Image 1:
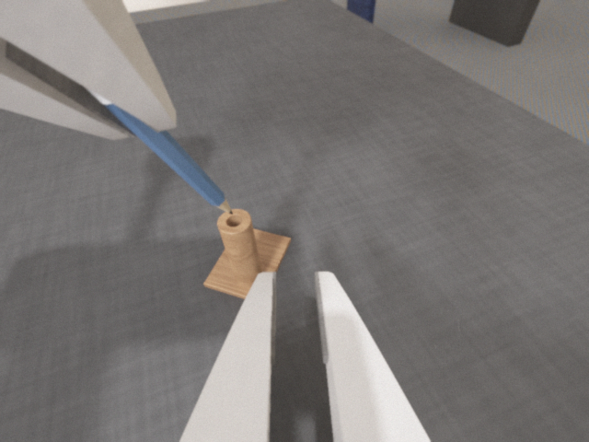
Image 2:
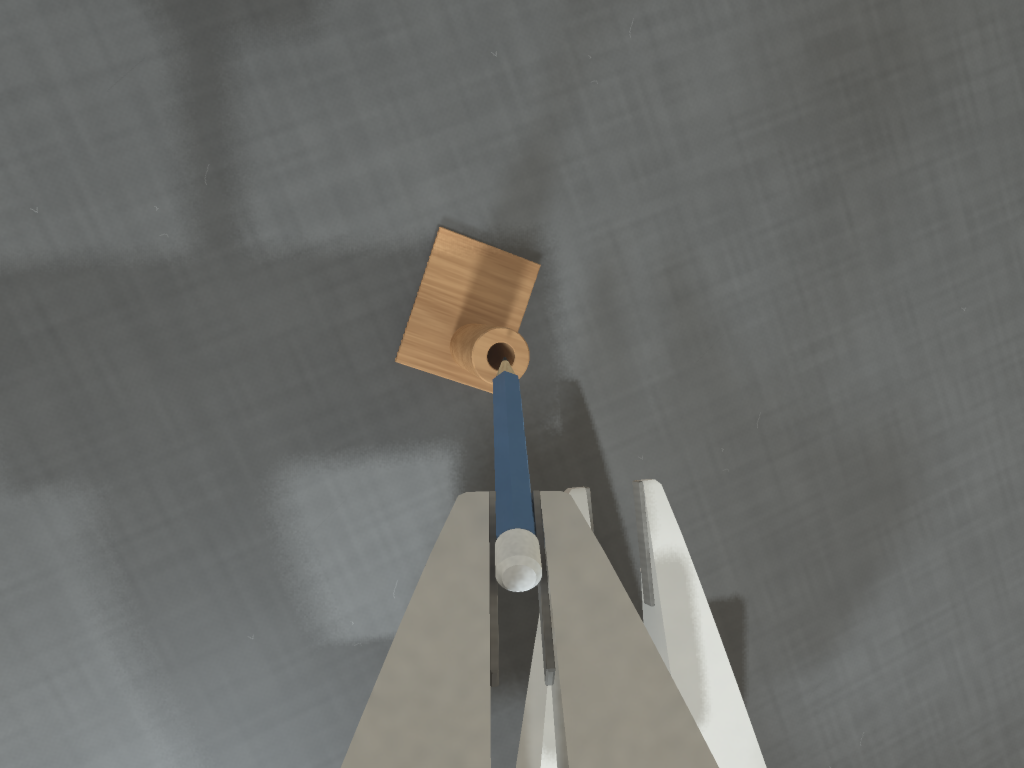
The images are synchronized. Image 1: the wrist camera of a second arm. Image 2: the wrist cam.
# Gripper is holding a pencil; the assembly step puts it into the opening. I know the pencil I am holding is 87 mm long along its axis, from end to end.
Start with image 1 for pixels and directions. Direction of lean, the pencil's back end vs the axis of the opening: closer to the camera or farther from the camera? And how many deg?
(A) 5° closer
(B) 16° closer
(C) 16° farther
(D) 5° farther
B
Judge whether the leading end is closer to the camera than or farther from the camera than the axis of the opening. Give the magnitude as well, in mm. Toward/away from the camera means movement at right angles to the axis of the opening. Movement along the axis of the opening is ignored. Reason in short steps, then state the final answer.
Image 1: leading end at (232, 213), opening at (234, 220)
Image 2: leading end at (504, 358), opening at (501, 356)
Let g be the gap along the axis, d the offset away from image 1's camera, and s the offset to the right in image 1
s ≈ 0.0 mm
In image 1 it looks 3.4 mm out along the axis: 0.69 g + 0.72 d = 3.4
In image 2 it looks 1.1 mm out along the axis: 0.21 g - 0.6 d + 0.77 s = 1.1
Solving: g = 5.0 mm, d = -0.1 mm
Final answer: Closer, 0.1 mm
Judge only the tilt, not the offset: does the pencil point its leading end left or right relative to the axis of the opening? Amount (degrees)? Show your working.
Leading end at (232, 213)
50 mm back along its center line: (174, 155)
If it were straight, that would be at (206, 119)
The difference has a component of 39.0 px left
At about 2.95 px/mm, that's 39.0 / 2.95 = 13.2 mm
Its back end leans asin(13.2 / 50) = 15° that way, so its leading end points right
Final answer: Right, 15°
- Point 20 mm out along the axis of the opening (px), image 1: (225, 190)
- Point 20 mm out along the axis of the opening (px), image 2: (516, 361)
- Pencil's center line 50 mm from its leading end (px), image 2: (511, 454)
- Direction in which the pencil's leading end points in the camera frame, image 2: [-0.04, -0.43, 0.90]
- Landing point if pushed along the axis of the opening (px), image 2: (501, 356)
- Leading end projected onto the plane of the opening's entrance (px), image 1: (234, 220)
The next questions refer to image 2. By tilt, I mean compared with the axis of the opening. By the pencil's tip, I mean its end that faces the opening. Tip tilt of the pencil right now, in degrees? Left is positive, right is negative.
-10°
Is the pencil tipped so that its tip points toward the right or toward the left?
Its tip points toward the right.
